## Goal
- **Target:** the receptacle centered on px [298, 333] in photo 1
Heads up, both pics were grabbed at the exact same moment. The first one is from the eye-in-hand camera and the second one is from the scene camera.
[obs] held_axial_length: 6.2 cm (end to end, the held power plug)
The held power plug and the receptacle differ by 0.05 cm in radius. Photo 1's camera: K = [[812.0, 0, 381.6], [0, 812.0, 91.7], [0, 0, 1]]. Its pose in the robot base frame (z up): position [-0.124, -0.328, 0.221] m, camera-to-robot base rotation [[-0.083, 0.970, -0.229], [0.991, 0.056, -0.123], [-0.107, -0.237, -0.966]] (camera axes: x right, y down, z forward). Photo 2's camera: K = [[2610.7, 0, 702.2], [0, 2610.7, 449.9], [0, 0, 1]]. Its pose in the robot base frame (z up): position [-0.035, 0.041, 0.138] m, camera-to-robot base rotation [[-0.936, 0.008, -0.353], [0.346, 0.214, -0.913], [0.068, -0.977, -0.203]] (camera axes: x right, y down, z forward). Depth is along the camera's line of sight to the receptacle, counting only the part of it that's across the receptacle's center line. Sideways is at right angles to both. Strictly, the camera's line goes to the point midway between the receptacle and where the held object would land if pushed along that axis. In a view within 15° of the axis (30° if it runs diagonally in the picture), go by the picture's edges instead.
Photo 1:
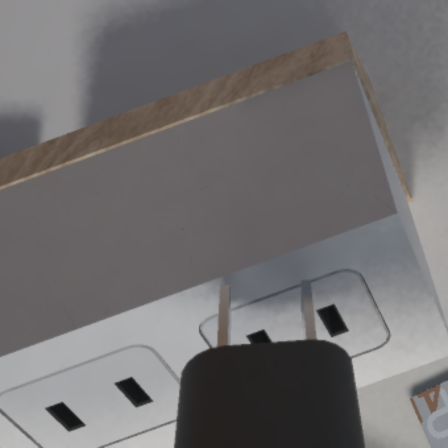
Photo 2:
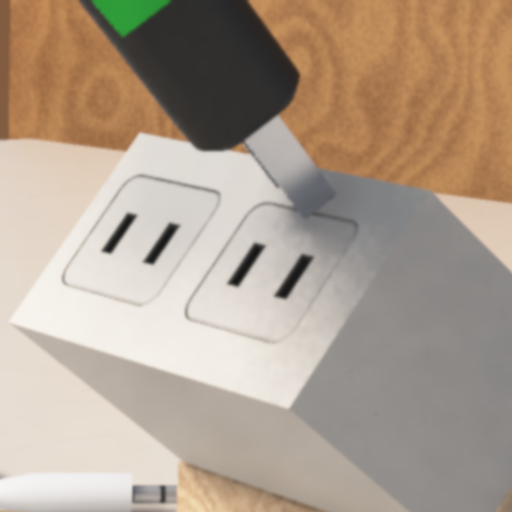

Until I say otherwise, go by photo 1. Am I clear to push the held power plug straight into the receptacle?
Not yet. Tilt the held power plug's back end 3 degrees right and 9 degrees farther from the camera, pivoting on its tip. Roll it 21 degrees counterclockwise, as seen from its back end. Shift the held power plug 4.5 mm right and 13.0 mm farther from the camera. Then slide it straight in.
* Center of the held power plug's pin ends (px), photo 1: (266, 296)
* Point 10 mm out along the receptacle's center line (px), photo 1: (305, 383)
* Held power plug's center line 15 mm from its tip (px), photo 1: (267, 366)
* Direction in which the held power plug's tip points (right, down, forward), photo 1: [-0.14, -0.45, 0.88]
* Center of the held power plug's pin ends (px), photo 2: (306, 191)
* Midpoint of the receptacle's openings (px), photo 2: (269, 270)
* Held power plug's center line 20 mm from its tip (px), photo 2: (235, 97)
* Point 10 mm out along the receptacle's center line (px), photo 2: (228, 233)
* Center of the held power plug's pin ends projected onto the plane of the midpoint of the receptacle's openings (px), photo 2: (314, 199)
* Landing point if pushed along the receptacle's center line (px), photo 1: (265, 286)
